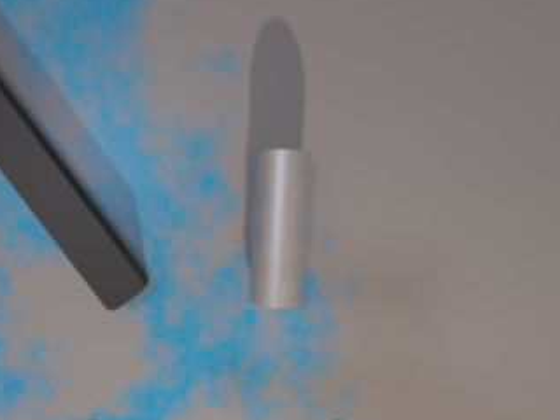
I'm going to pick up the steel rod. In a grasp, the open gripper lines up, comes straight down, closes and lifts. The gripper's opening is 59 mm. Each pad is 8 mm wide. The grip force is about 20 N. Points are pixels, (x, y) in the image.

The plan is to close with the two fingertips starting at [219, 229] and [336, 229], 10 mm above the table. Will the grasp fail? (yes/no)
no
